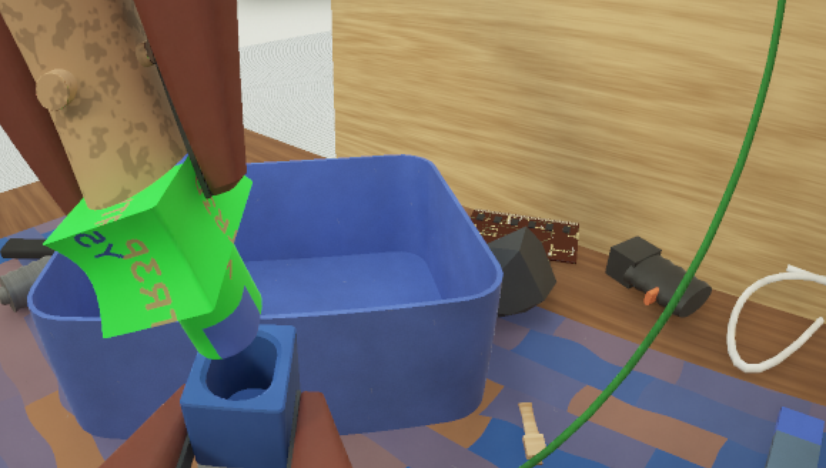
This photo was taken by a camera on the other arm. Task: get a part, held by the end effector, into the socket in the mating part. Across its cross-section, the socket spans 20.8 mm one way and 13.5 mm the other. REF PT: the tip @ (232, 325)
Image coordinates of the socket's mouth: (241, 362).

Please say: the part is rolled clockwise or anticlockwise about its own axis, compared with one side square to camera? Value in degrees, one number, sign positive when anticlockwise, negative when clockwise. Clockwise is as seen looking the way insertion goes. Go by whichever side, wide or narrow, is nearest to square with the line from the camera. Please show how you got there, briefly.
Across its tip, its midline runs from (205, 332) to (260, 317)
Square to the camera, that would run from (205, 340) to (258, 310)
So it's rolled about 27° clockwise
Answer: -27
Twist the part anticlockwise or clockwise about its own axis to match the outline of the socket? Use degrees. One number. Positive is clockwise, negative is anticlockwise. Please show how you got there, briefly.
Across its tip, its midline runs from (205, 332) to (260, 317)
Matched to the socket, that would run from (205, 331) to (260, 318)
So it's rolled about 2° anticlockwise
Answer: 2
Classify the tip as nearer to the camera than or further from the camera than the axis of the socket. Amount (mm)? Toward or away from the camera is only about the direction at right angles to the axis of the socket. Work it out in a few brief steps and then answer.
Tip at (232, 325), socket at (241, 362)
Gap along the axis ≈ 13.5 mm
Pushed straight in, it lands at (240, 379)
Its miss has a component of 16.7 px nearer to the camera
Scale that way ≈ 3.25 px/mm
Offset = 16.7 / 3.25 = 5.1 mm
Answer: Nearer, 5.1 mm
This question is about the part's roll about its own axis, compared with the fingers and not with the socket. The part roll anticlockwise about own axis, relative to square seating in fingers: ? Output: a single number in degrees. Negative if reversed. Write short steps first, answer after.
Across its tip, its midline runs from (205, 332) to (260, 317)
Square in the fingers, that would run from (205, 331) to (260, 318)
So it's rolled about 2° anticlockwise
Answer: 2
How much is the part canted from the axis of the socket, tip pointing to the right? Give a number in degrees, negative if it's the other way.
20
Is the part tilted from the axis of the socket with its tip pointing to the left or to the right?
Right
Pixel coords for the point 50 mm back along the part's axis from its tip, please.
(100, 69)
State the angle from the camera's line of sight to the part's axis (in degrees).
58°
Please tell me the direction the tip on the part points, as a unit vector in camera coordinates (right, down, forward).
[0.33, 0.89, 0.31]
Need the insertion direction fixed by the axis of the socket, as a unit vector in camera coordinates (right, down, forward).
[0.00, 0.96, 0.28]
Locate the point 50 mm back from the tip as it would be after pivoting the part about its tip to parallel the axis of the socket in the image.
(205, 43)
